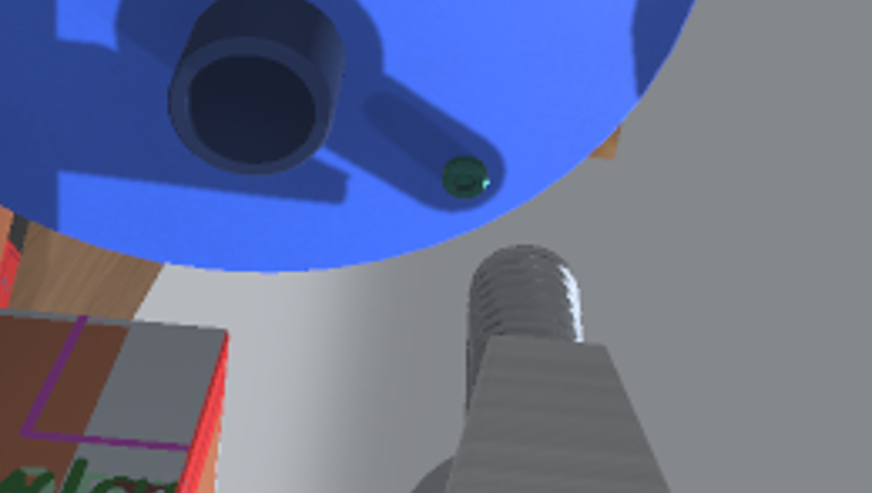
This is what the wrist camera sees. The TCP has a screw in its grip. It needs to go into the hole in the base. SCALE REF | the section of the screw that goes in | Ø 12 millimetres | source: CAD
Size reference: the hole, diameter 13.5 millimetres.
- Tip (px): (523, 288)
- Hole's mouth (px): (250, 110)
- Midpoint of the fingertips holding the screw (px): (523, 466)
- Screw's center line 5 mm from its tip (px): (524, 317)
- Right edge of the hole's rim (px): (315, 117)
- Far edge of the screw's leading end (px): (516, 331)
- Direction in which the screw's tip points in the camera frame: [-0.03, -0.36, 0.93]
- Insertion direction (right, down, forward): [-0.03, -0.43, 0.90]
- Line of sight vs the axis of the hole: 35°
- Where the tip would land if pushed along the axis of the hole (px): (523, 265)
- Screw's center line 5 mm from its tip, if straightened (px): (524, 320)
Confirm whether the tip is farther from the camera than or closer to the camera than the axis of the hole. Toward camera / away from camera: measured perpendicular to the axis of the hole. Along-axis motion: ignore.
Farther
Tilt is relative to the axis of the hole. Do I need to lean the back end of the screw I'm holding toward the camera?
No.
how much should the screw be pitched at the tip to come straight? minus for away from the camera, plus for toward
+4°
